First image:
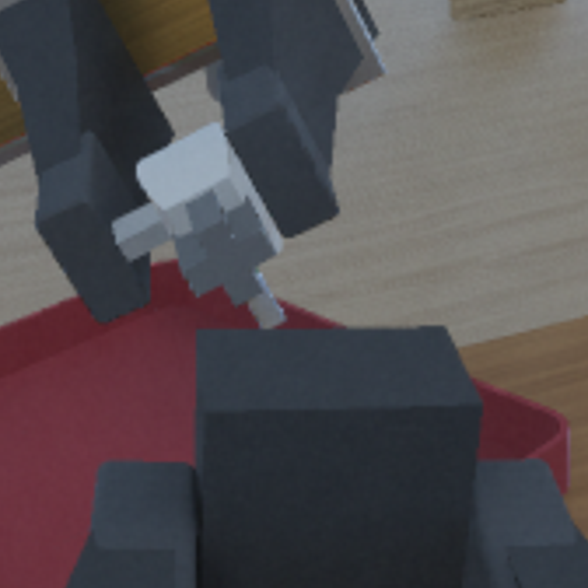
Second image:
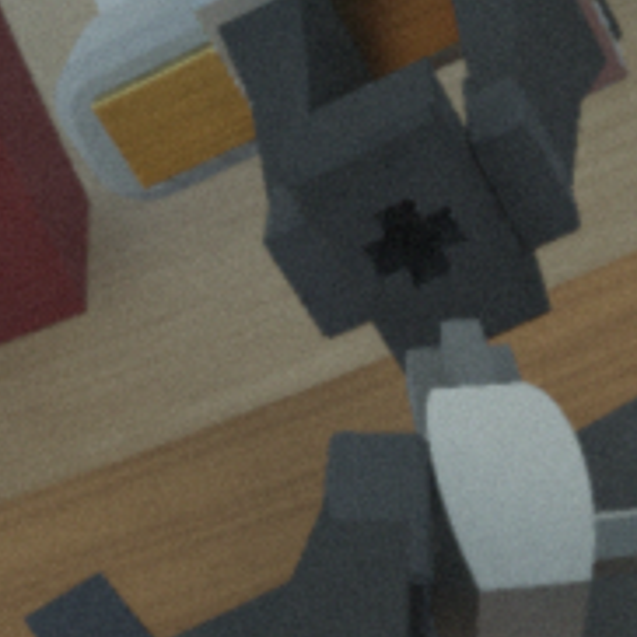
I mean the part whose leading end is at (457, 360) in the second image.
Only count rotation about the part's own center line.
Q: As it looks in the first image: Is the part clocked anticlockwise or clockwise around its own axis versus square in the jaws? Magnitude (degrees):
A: 0 degrees
